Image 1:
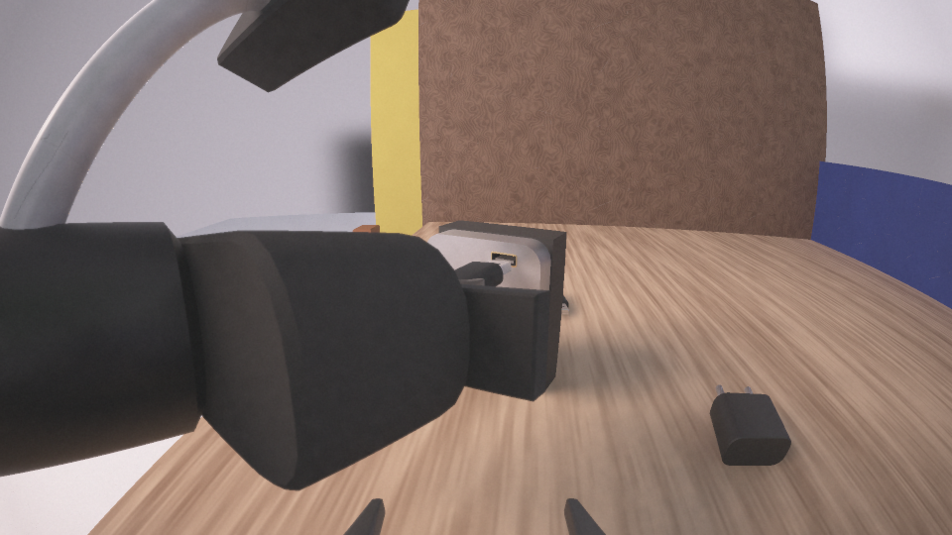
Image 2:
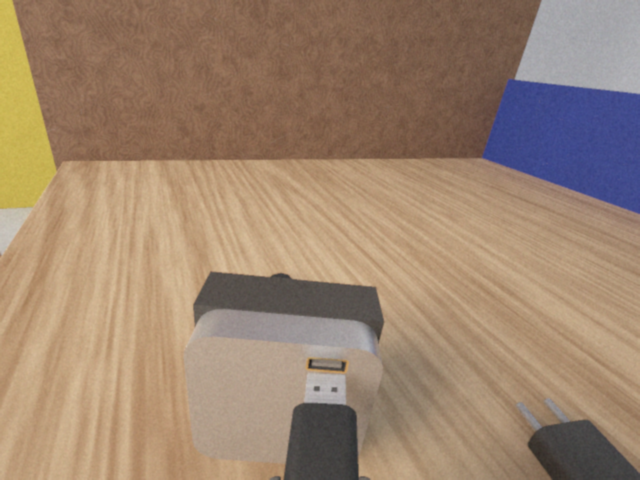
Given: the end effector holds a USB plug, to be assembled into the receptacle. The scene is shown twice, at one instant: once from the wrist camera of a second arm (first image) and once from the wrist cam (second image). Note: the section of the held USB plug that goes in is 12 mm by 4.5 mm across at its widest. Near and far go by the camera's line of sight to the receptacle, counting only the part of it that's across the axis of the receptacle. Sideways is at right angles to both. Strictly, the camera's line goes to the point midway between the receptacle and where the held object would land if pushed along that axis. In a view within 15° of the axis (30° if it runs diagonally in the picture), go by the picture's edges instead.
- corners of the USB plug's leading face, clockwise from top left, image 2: (307, 372), (345, 374), (345, 383), (307, 381)
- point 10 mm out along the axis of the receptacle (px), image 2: (327, 391)
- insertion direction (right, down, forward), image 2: [0.00, -0.47, 0.88]
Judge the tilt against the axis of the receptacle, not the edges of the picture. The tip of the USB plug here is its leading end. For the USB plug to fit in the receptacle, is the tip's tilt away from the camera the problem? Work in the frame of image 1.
No
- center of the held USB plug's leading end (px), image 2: (326, 378)
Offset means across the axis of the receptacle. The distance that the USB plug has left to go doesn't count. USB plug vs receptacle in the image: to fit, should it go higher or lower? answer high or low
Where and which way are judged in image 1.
high
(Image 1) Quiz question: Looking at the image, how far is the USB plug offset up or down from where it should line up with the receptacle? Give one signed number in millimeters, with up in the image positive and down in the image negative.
-1.5 mm
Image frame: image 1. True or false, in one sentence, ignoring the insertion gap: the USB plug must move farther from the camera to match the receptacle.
False, it must not move farther from the camera.
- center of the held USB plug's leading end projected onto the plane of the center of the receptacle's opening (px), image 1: (503, 263)
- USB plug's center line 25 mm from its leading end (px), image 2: (322, 461)
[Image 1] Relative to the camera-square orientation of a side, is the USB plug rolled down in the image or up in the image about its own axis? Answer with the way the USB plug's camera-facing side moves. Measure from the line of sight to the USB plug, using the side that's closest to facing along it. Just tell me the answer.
down
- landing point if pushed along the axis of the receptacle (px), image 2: (326, 369)
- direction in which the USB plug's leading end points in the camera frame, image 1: [0.56, -0.29, 0.77]
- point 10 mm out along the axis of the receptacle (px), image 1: (493, 264)
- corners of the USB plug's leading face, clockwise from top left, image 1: (488, 259), (510, 260), (511, 270), (489, 269)
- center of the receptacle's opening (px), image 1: (503, 259)
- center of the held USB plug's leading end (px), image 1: (499, 265)
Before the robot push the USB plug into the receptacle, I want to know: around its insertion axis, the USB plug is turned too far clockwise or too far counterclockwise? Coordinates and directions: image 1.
Too far counterclockwise
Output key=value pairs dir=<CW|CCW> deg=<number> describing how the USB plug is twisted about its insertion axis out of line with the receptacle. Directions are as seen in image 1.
dir=CCW deg=6
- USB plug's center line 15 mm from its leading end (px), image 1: (481, 274)
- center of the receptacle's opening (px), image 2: (327, 365)
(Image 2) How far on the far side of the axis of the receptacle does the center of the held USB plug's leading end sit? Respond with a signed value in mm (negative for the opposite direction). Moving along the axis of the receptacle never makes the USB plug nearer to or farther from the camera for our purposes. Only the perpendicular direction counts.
1.8
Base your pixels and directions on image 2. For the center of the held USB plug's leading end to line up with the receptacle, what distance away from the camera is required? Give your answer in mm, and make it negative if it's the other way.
-1.8
